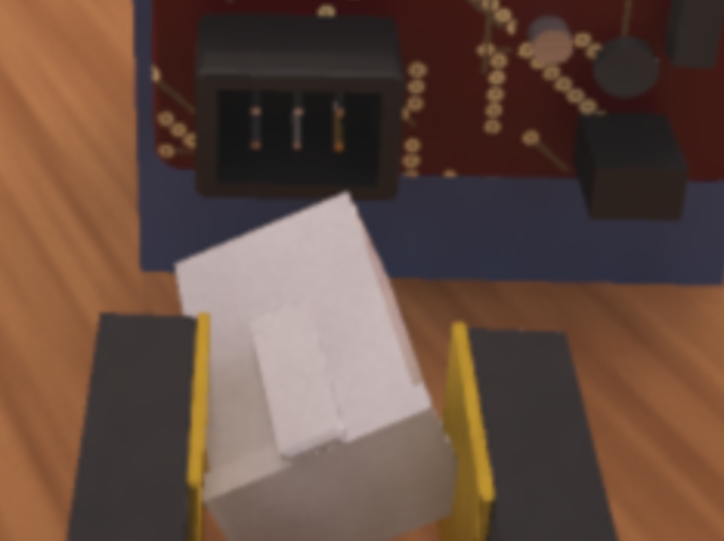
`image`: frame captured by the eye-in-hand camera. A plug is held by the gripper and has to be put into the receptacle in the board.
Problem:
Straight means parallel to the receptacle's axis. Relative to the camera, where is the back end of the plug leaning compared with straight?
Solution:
Away from the camera
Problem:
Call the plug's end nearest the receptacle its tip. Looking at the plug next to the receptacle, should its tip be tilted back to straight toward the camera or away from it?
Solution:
Its tip should be tilted back away from the camera.
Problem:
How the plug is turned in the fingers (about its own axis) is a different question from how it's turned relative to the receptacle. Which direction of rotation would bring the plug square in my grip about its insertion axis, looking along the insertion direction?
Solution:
Clockwise
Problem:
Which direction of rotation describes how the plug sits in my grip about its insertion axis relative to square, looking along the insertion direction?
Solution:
Counterclockwise
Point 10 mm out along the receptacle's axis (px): (300, 208)
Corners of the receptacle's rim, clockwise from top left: (216, 89), (382, 92), (377, 187), (216, 183)
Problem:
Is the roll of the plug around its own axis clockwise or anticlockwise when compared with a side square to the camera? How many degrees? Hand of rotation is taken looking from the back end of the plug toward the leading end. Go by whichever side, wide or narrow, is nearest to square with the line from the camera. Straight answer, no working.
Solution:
Anticlockwise, 9 degrees
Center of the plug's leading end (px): (282, 269)
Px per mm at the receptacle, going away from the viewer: 8.2
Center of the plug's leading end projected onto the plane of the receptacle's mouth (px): (281, 120)
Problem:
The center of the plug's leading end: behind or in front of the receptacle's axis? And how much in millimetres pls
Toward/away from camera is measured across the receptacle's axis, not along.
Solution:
In front, 2.3 mm
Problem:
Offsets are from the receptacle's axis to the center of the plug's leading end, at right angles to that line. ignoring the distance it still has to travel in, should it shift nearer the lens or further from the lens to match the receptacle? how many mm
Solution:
further from the lens, 2.3 mm
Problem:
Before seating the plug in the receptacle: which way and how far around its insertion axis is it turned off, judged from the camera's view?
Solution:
counterclockwise 22°
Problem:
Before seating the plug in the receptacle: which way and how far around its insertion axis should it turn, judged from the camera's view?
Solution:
clockwise 22°
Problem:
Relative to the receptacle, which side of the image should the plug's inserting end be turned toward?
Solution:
Right
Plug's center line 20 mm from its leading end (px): (336, 474)
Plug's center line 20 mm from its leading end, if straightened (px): (285, 473)
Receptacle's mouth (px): (298, 138)
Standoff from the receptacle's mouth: 20.0 mm
